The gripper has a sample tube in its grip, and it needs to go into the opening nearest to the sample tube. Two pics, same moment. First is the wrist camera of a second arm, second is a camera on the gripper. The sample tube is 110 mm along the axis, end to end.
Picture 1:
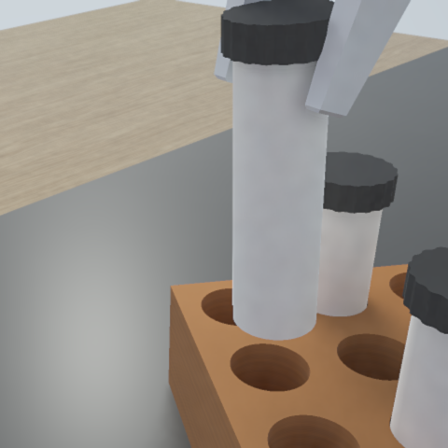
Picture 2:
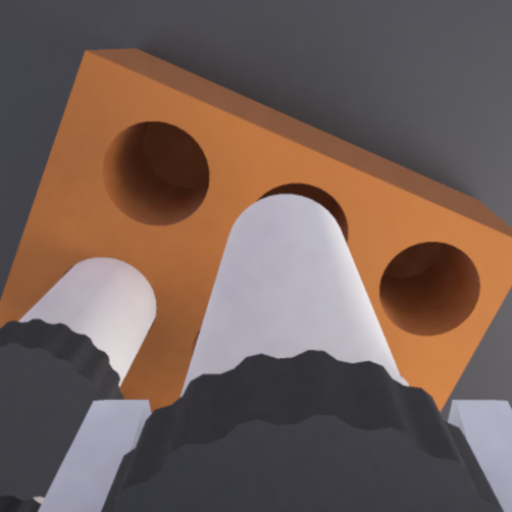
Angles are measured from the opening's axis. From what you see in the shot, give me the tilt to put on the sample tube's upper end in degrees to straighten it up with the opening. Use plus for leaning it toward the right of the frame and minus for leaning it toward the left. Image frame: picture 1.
3°
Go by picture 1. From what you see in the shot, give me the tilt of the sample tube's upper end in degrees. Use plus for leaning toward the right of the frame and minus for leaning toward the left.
-3°
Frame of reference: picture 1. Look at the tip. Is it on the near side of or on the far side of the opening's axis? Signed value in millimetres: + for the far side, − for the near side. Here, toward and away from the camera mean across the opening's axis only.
-4.0
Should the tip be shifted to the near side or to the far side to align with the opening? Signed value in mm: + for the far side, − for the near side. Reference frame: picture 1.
4.0
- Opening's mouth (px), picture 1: [269, 366]
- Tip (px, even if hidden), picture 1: [273, 318]
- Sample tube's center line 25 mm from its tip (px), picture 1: [275, 258]
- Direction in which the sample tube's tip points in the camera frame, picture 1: [0.11, 0.89, 0.45]
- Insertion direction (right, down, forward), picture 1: [0.05, 0.89, 0.45]
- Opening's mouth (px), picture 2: [296, 233]
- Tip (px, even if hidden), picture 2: [285, 251]
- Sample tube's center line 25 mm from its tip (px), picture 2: [287, 283]
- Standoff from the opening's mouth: 24.4 mm
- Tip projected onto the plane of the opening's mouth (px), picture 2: [287, 223]
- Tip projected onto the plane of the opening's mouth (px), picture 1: [268, 372]
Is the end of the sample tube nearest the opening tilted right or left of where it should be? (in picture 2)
left
